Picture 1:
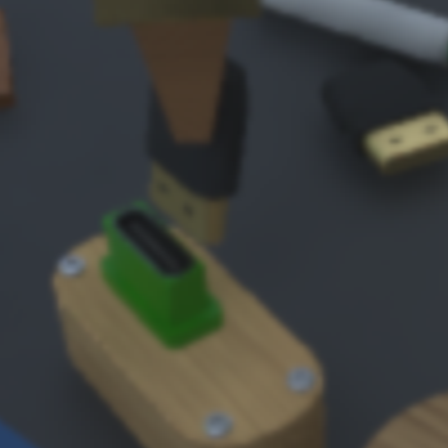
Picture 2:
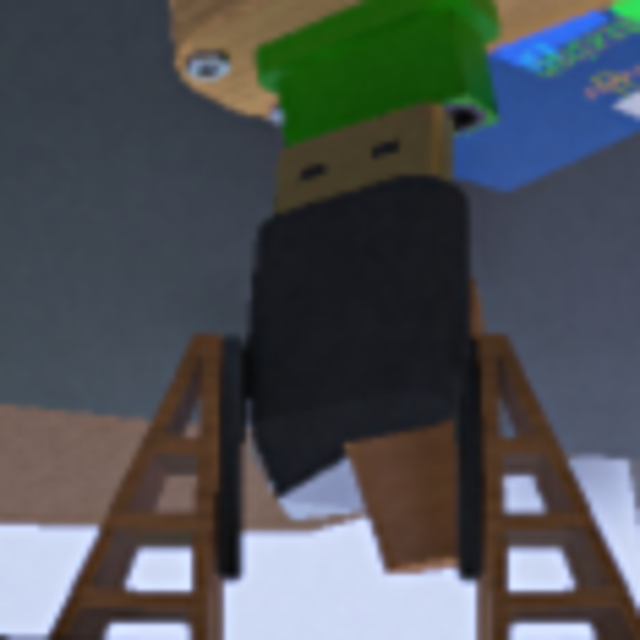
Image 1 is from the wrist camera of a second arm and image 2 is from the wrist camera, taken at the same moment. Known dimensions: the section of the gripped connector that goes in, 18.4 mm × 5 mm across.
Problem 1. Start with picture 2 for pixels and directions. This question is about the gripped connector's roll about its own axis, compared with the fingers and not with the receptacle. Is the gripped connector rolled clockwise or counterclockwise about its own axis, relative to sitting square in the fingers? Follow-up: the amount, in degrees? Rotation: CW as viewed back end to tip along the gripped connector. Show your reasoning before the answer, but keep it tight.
Across its tip, its midline runs from (285, 163) to (447, 110)
Square in the fingers, that would run from (269, 134) to (458, 141)
So it's rolled about 32° counterclockwise
=> Counterclockwise, 32 degrees
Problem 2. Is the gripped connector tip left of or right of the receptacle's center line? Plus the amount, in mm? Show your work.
Tip at (364, 137), receptacle at (392, 142)
Gap along the axis ≈ 1.8 mm
Pushed straight in, it lands at (361, 121)
Its miss has a component of 27.1 px left
Scale that way ≈ 10.06 px/mm
Offset = 27.1 / 10.06 = 2.7 mm
=> Left, 2.7 mm
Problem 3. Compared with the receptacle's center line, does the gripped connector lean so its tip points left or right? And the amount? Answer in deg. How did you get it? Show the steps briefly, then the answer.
Tip at (364, 137)
20 mm back along its center line: (355, 320)
If it were straight, that would be at (393, 334)
The difference has a component of 34.3 px left
At about 11.09 px/mm, that's 34.3 / 11.09 = 3.1 mm
Its back end leans asin(3.1 / 20) = 9° that way, so its tip points right
=> Right, 9 degrees
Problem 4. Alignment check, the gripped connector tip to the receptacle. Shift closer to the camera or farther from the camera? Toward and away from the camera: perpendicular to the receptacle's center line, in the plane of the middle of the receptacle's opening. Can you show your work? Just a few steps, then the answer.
Picture 2: tip at (364, 137), receptacle at (392, 142)
Picture 1: tip at (186, 218), receptacle at (153, 241)
Let g be the gap along the axis, d the offset away from picture 2's camera, and s the offset to the right in picture 2
s ≈ -2.7 mm
In picture 2 it looks -0.9 mm out along the axis: 0.91 g + 0.41 d = -0.9
In picture 1 it looks 6.1 mm across the axis (right is positive): -1.0 d - 0.02 s = 6.1
Solving: g = 1.7 mm, d = -6.0 mm
=> Farther
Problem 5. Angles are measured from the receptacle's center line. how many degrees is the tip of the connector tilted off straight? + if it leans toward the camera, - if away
-12°
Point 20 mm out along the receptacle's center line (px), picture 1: (139, 146)
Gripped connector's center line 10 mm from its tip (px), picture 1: (191, 166)
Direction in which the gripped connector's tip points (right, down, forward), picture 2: [0.04, -0.86, 0.51]
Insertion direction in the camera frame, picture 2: [-0.13, -0.93, 0.34]
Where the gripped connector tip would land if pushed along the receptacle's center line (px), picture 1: (187, 226)
